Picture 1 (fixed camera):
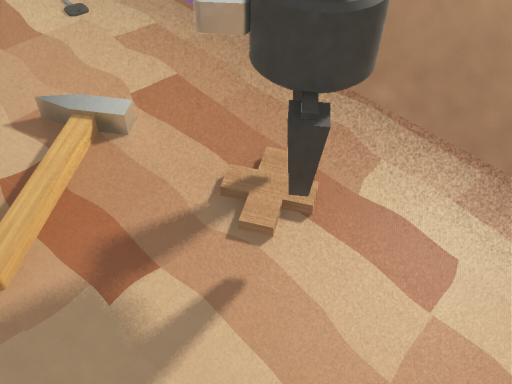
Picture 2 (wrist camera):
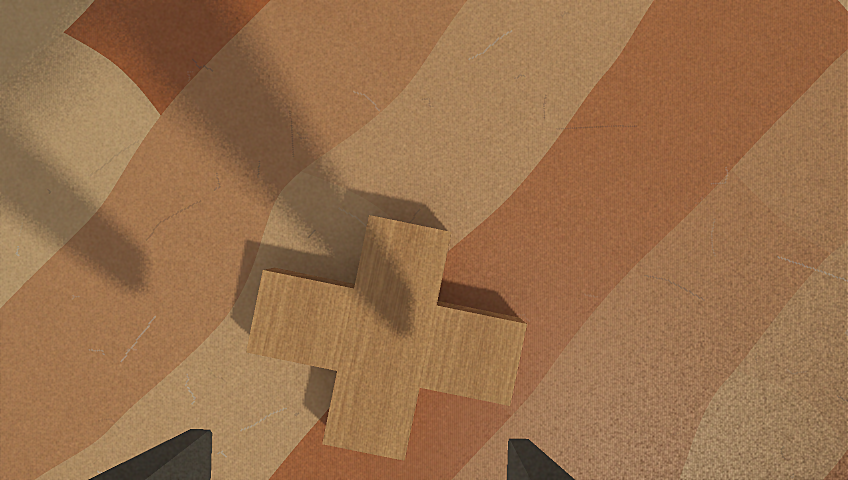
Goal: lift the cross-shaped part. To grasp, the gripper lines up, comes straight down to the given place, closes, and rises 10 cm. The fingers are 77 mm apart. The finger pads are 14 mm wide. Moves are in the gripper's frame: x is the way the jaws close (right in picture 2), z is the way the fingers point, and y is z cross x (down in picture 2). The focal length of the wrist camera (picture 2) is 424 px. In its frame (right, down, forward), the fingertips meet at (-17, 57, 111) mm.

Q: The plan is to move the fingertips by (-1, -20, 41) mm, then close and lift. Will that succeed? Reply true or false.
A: false

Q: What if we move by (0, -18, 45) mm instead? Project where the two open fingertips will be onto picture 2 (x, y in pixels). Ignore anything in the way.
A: (274, 342) and (483, 348)

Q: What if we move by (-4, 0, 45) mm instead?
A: (261, 391) and (471, 397)

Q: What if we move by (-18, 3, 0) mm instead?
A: (140, 464) and (436, 473)

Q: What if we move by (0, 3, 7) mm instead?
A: (223, 454) and (501, 462)
